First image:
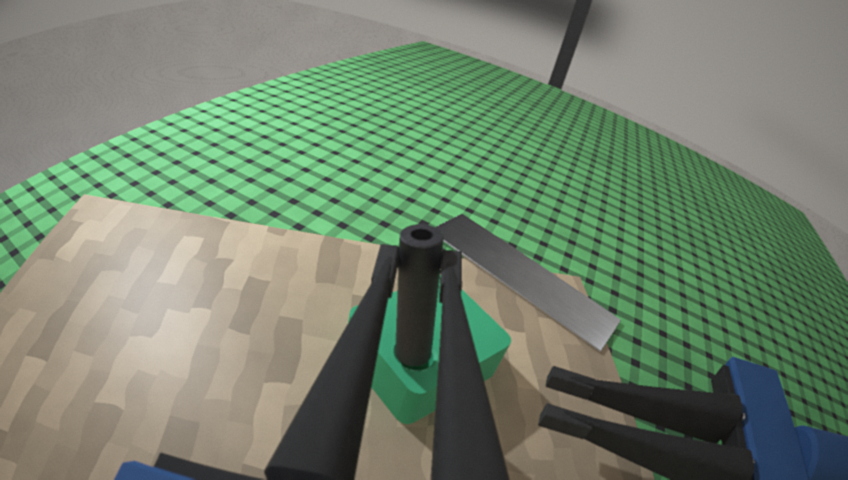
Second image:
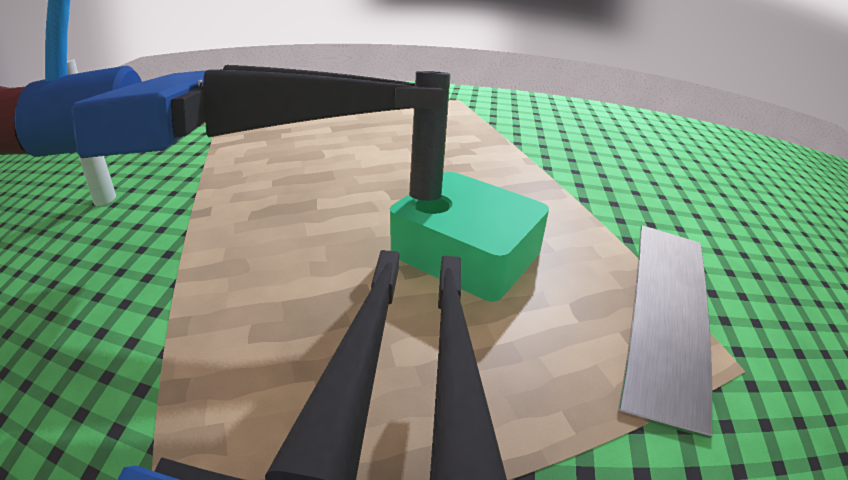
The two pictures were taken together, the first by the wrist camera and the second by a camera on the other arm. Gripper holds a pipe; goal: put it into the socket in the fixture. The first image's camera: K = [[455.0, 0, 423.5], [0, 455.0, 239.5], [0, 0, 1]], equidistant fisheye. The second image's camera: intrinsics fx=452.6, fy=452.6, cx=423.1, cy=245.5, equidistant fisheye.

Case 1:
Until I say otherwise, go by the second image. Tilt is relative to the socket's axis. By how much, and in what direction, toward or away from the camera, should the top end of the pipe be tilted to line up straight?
10° toward the camera
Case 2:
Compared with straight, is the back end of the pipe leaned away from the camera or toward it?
Away from the camera
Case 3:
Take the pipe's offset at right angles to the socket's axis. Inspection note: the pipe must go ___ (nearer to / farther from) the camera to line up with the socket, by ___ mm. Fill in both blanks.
Nearer to, 1 mm
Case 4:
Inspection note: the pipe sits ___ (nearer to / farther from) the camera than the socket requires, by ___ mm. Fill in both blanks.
Farther from, 1 mm
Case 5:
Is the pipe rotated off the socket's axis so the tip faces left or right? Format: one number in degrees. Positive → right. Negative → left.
-2
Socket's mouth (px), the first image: (415, 353)
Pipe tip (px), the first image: (413, 352)
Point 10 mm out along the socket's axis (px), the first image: (419, 341)
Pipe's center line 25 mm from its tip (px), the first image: (415, 317)
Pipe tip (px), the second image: (425, 195)
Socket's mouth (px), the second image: (432, 203)
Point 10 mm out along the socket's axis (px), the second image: (432, 188)
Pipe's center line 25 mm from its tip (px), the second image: (427, 154)
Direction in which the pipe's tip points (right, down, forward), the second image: [-0.06, 0.90, 0.43]
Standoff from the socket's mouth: 5 mm
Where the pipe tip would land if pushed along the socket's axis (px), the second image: (425, 202)
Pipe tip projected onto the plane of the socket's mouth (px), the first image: (411, 358)
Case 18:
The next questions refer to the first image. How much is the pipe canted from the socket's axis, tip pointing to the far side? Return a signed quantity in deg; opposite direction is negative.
-2
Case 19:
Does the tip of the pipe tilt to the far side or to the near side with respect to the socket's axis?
Near side
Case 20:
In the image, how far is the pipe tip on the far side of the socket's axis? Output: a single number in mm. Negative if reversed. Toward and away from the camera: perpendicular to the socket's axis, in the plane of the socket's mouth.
-4
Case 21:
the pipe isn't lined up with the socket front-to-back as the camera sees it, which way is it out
forward, toward the camera
